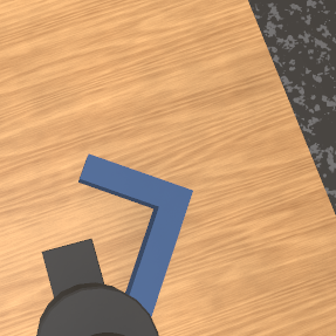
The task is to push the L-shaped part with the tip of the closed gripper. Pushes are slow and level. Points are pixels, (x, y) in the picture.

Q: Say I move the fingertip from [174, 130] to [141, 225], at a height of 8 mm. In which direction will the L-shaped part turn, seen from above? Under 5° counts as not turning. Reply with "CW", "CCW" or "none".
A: none
